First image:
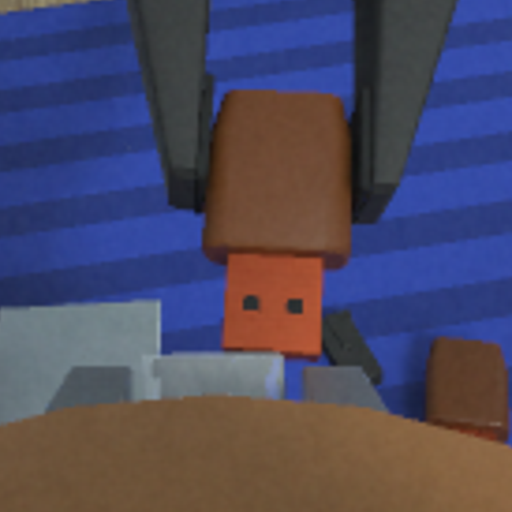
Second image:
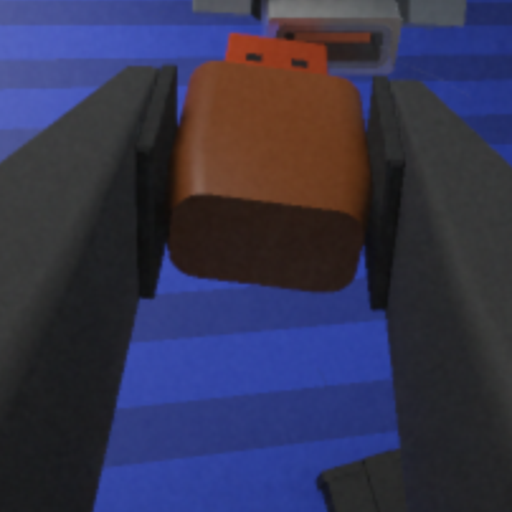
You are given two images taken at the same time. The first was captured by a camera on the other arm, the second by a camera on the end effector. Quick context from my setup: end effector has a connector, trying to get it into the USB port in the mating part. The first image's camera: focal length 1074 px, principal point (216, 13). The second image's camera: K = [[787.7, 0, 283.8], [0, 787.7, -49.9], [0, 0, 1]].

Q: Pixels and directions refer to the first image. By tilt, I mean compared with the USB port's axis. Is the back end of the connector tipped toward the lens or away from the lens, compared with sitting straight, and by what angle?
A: Toward the lens, 11°

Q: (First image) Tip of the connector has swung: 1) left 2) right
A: 1

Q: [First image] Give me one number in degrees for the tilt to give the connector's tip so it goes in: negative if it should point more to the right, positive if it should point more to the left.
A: -6°

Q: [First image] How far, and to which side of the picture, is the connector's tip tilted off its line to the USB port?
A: 6° to the left

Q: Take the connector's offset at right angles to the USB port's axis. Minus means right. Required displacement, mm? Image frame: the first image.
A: 7 mm

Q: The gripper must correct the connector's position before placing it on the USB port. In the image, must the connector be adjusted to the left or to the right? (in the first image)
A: To the left
